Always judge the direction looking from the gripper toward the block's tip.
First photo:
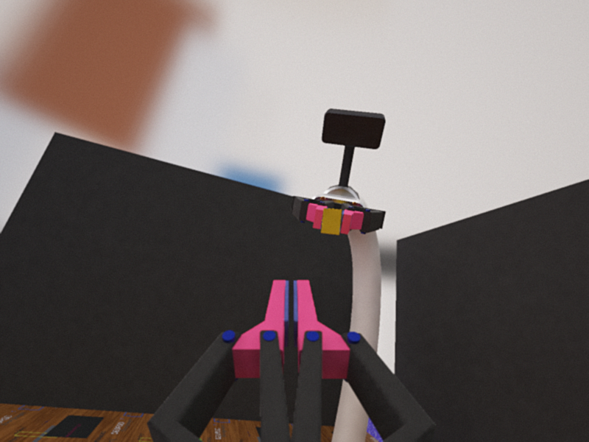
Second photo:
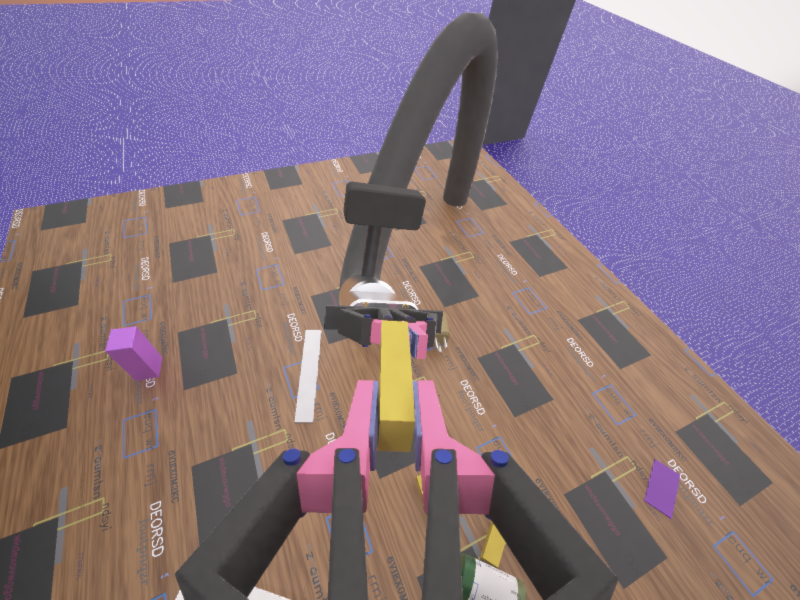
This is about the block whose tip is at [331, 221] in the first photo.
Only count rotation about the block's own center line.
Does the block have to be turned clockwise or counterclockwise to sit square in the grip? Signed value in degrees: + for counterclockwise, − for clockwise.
4.4
